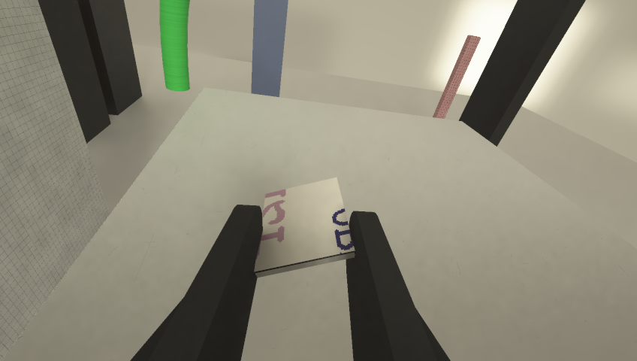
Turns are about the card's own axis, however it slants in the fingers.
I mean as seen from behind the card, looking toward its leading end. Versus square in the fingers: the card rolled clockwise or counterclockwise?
counterclockwise
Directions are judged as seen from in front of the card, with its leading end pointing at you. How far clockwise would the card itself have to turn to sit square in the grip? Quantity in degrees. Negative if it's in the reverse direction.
-16.7
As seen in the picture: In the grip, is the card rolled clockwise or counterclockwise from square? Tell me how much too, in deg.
16.7° counterclockwise
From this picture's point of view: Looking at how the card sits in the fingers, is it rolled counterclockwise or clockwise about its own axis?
counterclockwise
